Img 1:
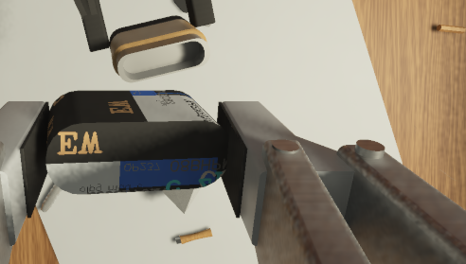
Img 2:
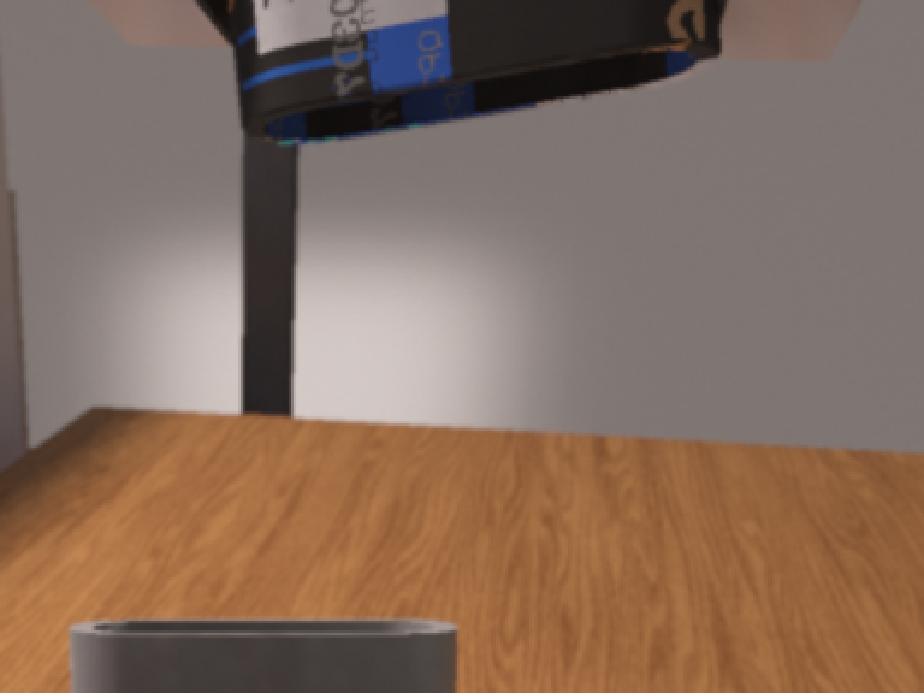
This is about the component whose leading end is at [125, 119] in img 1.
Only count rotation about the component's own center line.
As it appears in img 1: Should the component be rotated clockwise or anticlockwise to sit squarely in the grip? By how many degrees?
3° anticlockwise
